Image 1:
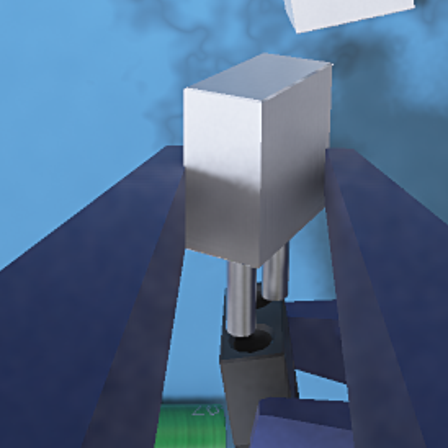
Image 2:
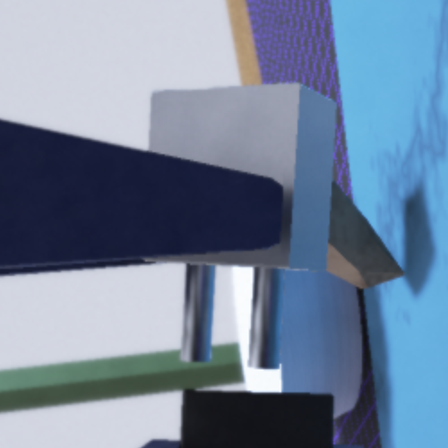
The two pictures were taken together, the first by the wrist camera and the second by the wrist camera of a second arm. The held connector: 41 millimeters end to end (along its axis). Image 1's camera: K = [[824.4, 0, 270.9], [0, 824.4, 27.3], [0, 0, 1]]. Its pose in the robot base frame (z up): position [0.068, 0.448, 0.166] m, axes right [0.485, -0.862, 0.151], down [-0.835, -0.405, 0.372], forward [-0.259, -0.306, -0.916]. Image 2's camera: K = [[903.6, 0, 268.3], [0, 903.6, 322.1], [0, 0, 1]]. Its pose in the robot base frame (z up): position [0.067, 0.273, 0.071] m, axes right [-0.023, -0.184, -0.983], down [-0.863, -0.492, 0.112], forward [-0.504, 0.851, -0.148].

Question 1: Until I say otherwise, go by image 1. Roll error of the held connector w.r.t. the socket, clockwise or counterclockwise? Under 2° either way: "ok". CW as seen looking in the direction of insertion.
Clockwise
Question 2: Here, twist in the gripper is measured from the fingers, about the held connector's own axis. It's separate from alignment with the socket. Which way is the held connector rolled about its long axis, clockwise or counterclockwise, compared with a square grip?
Clockwise
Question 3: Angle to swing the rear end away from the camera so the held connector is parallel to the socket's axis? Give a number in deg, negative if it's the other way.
-1
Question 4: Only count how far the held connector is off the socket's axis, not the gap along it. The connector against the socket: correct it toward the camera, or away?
away
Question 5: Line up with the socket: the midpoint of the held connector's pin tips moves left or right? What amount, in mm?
Left, 1.2 mm
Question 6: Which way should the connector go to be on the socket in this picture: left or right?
left
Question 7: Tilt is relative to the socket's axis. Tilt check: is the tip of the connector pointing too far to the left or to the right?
left
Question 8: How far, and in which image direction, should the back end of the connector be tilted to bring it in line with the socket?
9° to the left
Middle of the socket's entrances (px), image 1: (252, 316)
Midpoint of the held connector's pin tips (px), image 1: (258, 310)
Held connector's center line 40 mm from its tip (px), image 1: (262, 79)
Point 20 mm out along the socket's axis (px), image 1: (235, 212)
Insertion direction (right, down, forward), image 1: [0.14, 0.96, 0.24]
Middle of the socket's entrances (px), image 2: (258, 392)
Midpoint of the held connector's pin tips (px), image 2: (228, 364)
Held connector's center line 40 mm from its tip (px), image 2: (243, 101)
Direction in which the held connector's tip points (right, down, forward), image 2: [-0.06, 1.00, 0.04]
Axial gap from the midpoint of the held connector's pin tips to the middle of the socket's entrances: 4.1 mm
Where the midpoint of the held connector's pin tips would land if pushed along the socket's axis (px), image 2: (227, 391)
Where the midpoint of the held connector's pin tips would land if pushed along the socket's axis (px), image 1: (261, 331)
